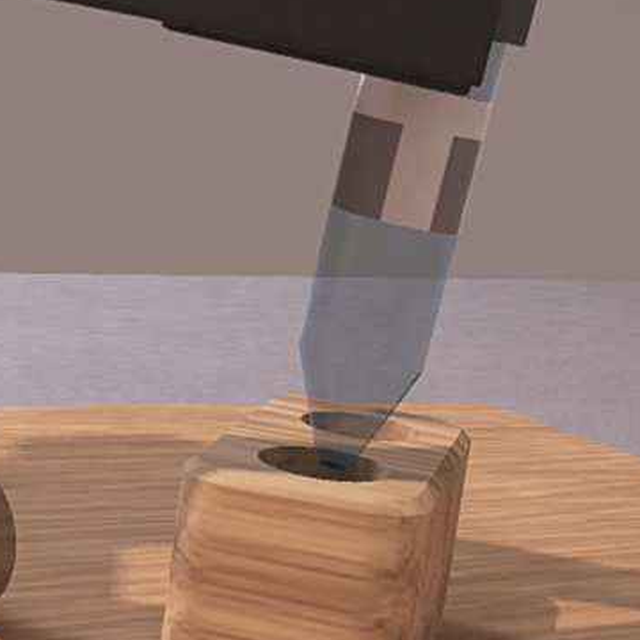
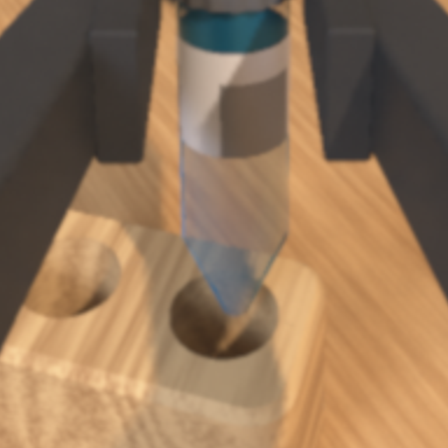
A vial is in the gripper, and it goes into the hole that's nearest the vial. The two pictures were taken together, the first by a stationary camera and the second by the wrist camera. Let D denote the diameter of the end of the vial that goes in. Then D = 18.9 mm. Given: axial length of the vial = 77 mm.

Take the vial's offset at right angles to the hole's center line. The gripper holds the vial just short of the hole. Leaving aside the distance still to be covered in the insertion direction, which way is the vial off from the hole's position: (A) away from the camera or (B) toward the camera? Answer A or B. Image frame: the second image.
A
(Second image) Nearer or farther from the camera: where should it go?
nearer
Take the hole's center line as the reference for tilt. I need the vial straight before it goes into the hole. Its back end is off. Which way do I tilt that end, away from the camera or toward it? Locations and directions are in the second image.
Toward the camera.
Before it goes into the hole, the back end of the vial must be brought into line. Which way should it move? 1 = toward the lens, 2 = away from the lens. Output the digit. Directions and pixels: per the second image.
1
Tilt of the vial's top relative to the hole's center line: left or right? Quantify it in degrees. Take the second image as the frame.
Right, 1.0°
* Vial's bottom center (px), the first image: (332, 465)
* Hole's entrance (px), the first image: (323, 463)
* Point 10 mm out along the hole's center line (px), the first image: (332, 399)
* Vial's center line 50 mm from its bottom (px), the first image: (415, 136)
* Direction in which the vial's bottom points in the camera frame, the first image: [-0.21, 0.95, 0.22]
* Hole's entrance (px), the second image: (224, 313)
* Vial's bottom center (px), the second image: (235, 306)
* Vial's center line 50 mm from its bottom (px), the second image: (233, 63)
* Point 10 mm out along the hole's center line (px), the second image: (222, 272)
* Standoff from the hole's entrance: 0.4 mm
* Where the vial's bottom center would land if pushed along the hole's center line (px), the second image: (235, 308)
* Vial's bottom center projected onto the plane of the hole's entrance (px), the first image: (332, 467)
